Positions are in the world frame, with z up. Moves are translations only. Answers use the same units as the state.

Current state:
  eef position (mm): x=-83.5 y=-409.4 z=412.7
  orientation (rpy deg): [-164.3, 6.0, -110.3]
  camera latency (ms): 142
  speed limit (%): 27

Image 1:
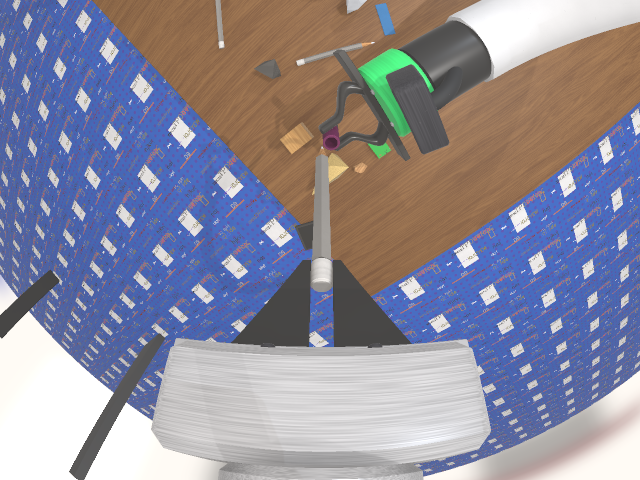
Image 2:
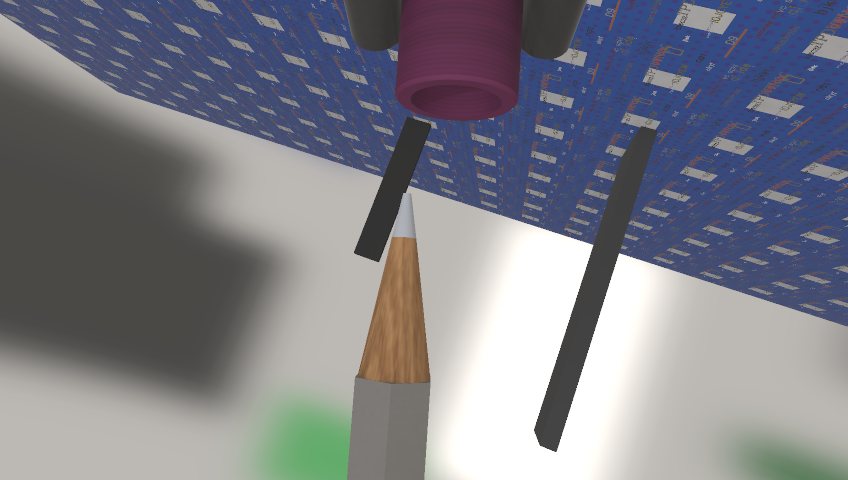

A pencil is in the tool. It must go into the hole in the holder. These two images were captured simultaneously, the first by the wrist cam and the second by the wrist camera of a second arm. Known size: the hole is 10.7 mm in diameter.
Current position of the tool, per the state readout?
x=-83.5 y=-409.4 z=412.7
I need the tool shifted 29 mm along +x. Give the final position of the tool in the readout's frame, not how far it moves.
x=-54.5 y=-409.4 z=412.7
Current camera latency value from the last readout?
142 ms
